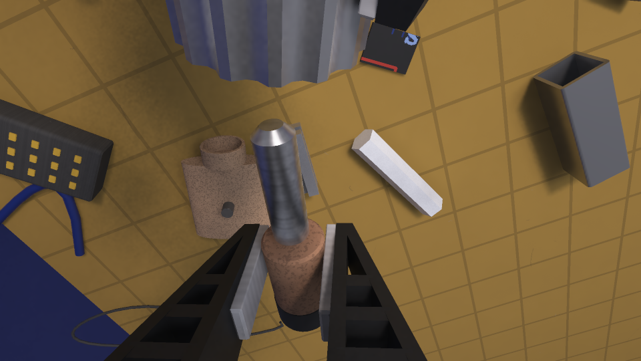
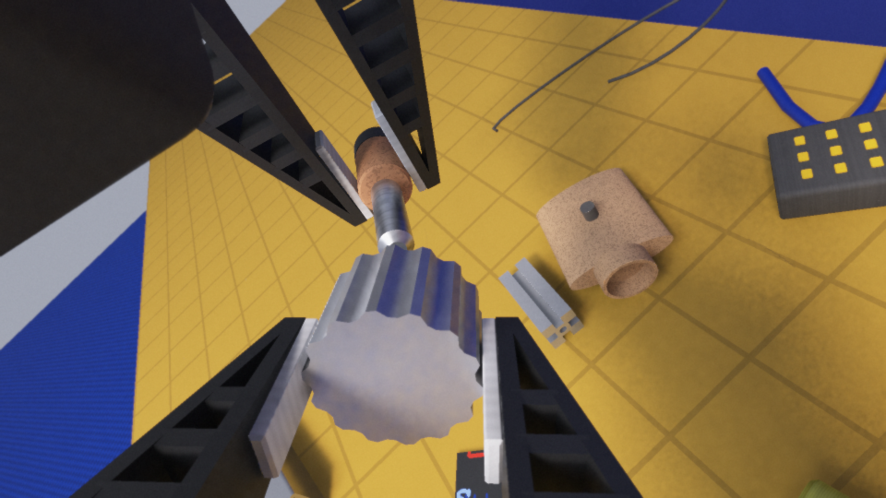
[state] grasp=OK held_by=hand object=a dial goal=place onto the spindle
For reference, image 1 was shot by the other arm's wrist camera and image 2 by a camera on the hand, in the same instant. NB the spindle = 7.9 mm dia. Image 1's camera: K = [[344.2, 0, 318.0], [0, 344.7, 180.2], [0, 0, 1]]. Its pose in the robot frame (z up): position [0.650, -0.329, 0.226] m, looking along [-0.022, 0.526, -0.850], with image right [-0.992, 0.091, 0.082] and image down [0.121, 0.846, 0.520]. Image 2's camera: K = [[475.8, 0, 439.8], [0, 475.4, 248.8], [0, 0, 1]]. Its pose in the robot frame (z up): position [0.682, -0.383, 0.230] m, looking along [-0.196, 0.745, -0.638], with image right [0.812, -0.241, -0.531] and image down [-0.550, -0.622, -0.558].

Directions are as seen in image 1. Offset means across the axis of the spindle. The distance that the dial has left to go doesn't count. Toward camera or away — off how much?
3.9 mm away from the camera.
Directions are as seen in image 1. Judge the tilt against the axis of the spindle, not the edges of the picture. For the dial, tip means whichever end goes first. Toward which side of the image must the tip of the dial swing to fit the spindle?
Right
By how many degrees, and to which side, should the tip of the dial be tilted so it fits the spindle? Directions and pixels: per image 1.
8° to the right
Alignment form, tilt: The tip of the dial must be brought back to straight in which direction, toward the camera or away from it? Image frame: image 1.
The tip must be brought back 12° toward the camera.
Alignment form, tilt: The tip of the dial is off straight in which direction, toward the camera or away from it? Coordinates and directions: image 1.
The tip is off straight by 12° away from the camera.
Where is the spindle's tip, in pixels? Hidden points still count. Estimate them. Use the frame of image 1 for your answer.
(271, 124)
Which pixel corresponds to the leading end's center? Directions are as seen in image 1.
(273, 33)
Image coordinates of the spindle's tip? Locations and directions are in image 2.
(397, 250)
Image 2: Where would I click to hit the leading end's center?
(406, 309)
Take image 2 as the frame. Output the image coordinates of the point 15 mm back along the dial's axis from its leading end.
(395, 364)
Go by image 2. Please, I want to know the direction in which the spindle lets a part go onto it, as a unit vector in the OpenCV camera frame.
[-0.18, -0.55, 0.81]
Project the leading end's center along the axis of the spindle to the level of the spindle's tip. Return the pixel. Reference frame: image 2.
(399, 268)
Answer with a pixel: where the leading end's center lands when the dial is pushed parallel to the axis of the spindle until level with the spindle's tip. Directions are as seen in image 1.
(285, 111)
